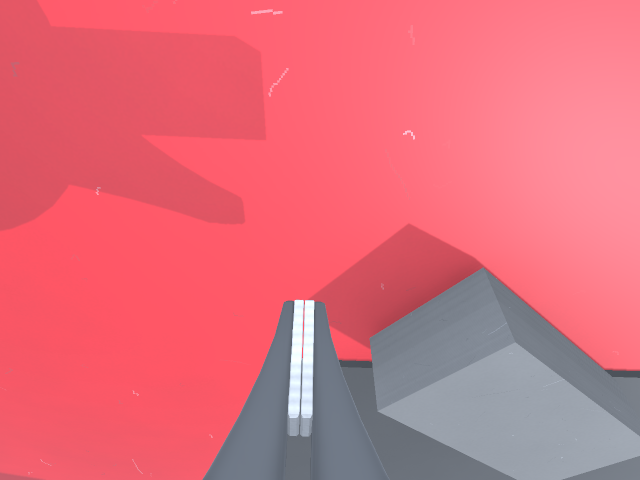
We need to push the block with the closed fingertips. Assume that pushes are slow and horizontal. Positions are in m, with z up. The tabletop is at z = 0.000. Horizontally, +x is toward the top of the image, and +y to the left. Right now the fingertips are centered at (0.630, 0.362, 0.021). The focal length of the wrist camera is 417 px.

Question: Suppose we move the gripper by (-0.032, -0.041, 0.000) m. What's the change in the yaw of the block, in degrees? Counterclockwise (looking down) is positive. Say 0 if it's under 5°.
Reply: 0

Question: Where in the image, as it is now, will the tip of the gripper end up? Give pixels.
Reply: (452, 384)

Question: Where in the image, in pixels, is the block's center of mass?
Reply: (512, 393)
